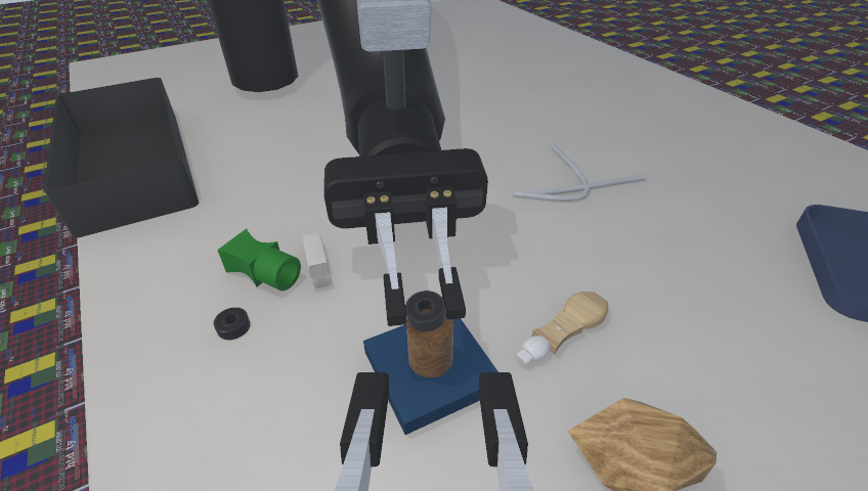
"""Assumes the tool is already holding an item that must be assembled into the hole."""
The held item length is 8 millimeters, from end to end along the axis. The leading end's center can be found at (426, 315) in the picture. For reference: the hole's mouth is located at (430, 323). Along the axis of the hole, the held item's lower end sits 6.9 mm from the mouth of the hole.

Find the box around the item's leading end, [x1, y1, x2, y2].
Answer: [406, 299, 445, 331]

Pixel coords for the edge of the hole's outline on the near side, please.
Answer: (430, 339)

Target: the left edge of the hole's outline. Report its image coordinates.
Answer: (410, 323)

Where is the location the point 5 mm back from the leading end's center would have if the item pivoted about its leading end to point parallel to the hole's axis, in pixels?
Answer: (426, 308)

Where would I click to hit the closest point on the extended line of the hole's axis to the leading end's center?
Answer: (430, 314)

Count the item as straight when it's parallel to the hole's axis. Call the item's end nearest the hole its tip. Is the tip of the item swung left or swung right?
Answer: It's swung right.

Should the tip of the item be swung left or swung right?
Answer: It should be swung left.

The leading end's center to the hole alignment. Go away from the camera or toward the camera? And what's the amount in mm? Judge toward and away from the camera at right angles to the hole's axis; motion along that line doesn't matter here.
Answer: 0.1 mm away

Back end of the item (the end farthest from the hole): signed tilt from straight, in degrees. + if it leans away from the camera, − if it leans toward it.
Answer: -6°

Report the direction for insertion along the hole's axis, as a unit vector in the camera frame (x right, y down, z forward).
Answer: [0.01, 0.76, 0.65]

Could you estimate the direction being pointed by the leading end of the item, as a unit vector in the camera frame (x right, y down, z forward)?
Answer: [0.08, 0.68, 0.73]

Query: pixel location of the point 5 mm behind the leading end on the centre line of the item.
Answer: (425, 309)

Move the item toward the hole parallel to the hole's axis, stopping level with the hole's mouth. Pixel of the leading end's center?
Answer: (426, 323)
